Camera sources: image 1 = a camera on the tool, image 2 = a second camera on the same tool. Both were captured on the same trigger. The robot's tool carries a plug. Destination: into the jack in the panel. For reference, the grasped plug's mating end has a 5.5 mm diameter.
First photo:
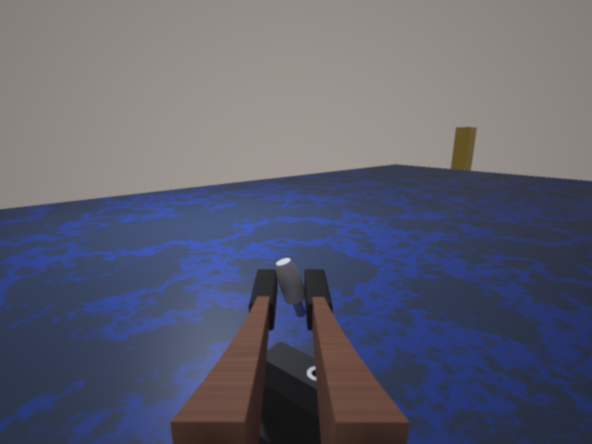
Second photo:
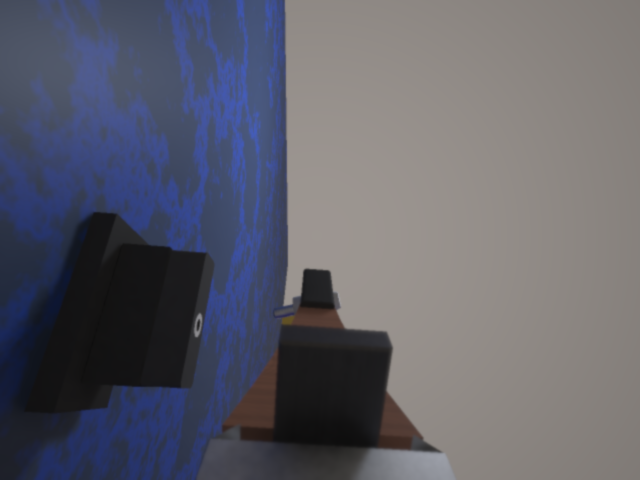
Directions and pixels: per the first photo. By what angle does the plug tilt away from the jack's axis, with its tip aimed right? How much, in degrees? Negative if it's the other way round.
+18
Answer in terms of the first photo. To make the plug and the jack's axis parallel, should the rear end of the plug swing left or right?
right
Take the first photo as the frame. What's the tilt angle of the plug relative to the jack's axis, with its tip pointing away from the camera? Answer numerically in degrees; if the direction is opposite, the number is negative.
+1
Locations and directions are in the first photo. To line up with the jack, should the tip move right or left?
right
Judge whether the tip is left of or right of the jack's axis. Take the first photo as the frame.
left
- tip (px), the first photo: (301,315)
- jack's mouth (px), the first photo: (316,373)
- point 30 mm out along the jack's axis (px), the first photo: (318,327)
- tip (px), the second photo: (274,313)
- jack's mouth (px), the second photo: (198,325)
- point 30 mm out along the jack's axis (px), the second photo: (258,329)
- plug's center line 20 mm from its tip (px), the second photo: (313,305)
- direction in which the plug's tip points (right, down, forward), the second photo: [-0.97, 0.22, 0.06]
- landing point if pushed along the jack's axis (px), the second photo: (198,308)
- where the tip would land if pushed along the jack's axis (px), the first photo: (300,373)
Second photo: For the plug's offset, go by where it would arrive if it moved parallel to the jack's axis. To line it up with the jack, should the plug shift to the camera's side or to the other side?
the other side
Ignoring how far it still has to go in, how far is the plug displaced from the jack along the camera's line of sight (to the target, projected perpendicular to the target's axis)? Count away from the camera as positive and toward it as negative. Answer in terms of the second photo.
-4.3 mm
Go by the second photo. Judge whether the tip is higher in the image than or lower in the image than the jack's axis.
higher
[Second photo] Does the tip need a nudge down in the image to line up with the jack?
yes
